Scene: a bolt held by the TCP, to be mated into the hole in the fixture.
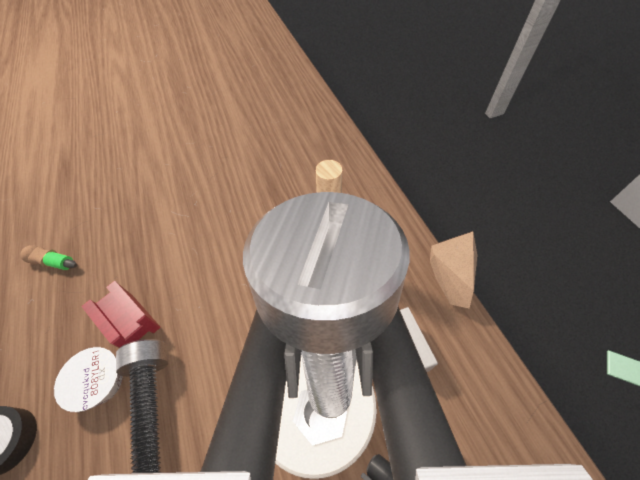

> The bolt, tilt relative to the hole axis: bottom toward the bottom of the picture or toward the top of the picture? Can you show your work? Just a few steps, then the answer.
Bottom at [330, 396]
50 mm back along its center line: [328, 348]
If it were straight, that would be at [329, 373]
The difference has a component of 25.0 px toward the top of the picture
At about 3.01 px/mm, that's 25.0 / 3.01 = 8.3 mm
Its back end leans asin(8.3 / 50) = 10° that way, so its bottom points toward the bottom of the picture
Answer: down
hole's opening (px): [320, 412]
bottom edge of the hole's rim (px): [320, 432]
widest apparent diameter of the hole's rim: 38 px
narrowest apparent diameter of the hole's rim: 34 px
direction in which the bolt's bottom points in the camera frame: [0.04, 0.66, 0.75]

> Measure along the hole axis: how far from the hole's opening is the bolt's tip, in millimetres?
Can't tell exactly when looking along the axis: about 51 to 76 mm. A look from the side would help.
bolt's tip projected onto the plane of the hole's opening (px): [330, 412]
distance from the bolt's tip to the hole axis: 6.4 mm
